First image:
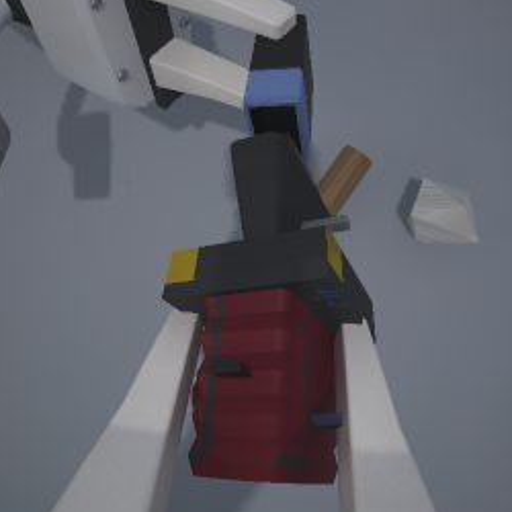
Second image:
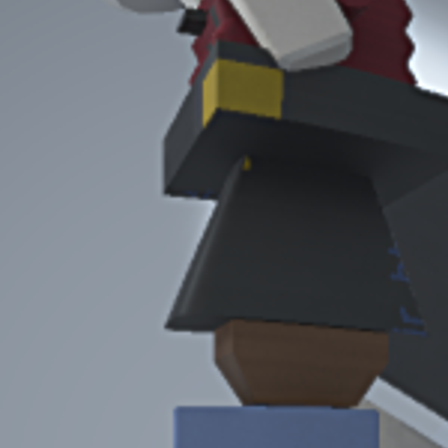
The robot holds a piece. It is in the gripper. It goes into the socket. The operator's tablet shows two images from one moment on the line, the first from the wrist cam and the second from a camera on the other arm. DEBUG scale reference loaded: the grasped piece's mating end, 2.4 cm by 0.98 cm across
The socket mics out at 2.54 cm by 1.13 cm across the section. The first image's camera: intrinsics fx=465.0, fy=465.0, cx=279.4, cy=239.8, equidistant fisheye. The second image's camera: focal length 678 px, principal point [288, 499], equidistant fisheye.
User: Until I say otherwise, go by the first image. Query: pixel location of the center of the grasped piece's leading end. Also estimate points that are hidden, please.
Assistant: [287, 153]
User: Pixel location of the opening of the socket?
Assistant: [278, 141]
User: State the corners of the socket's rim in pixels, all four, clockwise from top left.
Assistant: [248, 107], [295, 105], [304, 171], [264, 172]
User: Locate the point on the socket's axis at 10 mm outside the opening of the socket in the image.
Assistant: [275, 172]
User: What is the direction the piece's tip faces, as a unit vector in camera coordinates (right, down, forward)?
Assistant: [0.05, -0.86, 0.50]
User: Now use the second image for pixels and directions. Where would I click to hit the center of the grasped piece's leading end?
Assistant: [299, 406]
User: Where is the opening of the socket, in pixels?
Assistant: [273, 409]
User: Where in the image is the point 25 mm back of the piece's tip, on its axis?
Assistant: [301, 243]
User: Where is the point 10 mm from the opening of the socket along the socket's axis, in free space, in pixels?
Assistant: [275, 340]
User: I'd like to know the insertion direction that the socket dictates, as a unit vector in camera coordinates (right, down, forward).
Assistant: [-0.02, 1.00, 0.09]
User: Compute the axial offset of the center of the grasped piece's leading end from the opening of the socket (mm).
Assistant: 0
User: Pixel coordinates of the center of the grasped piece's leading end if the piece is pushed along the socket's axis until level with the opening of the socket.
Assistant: [299, 410]
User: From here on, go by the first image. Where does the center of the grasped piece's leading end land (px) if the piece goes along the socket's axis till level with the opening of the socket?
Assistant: [287, 151]
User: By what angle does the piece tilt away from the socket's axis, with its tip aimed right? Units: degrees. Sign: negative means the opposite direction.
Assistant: -1
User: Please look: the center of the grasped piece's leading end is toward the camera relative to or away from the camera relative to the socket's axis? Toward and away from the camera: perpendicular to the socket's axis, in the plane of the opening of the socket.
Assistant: Away
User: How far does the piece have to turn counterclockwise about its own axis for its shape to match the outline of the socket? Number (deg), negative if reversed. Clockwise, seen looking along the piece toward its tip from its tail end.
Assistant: -15
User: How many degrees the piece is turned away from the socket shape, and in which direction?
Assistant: 15° counterclockwise
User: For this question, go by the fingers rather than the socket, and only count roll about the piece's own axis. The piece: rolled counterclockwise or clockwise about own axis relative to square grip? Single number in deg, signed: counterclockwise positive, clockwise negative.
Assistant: 25
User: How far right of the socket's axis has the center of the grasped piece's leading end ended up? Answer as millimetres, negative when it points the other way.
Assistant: 3
